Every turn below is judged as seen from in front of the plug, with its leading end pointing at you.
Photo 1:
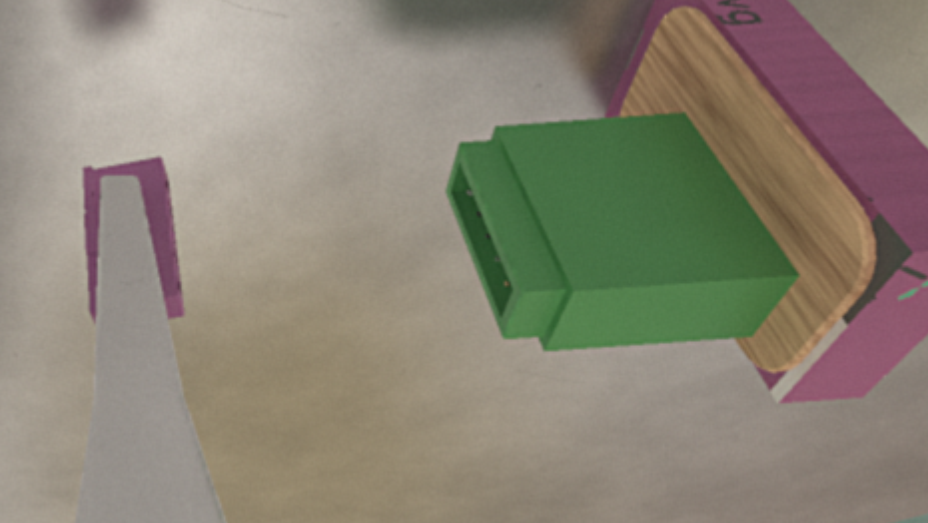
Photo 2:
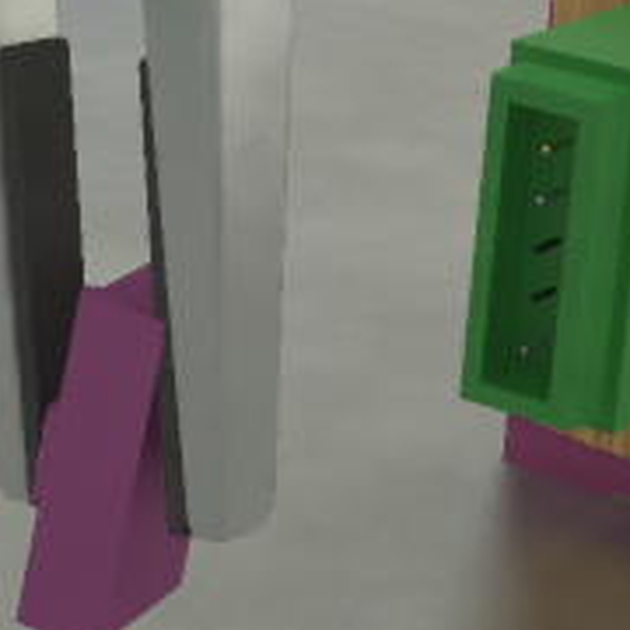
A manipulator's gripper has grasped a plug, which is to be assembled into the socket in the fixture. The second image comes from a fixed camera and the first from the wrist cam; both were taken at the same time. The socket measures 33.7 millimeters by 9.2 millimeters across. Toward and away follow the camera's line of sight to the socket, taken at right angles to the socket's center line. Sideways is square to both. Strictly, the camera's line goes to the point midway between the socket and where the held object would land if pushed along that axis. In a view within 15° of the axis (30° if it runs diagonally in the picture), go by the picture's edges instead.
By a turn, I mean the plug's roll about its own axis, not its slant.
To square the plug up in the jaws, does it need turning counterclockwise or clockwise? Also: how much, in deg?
Clockwise, 19°
